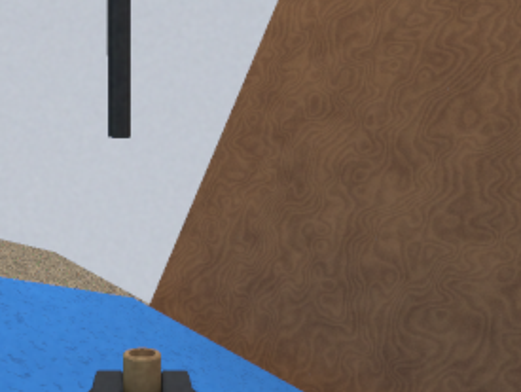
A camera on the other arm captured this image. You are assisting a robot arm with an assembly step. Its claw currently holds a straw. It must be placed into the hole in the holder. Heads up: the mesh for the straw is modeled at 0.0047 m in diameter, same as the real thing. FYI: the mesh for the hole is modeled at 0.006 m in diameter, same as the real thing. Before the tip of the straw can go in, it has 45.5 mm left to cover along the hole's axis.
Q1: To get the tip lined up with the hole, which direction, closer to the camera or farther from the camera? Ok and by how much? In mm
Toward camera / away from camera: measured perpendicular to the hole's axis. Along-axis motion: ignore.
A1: closer, 3.3 mm

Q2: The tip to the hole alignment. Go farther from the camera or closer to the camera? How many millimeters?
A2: closer, 3.3 mm

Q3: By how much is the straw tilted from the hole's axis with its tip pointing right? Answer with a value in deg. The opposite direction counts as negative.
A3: -1

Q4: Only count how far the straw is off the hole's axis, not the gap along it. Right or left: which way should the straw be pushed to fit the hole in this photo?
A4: It should be pushed to the right.

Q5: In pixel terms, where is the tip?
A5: (119, 137)

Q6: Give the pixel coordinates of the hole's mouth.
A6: (142, 352)

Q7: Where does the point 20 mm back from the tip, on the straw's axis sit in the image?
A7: (119, 31)

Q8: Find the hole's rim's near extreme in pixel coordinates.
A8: (142, 357)

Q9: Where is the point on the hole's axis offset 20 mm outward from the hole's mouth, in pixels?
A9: (142, 261)

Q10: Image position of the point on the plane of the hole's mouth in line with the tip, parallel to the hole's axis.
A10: (120, 348)
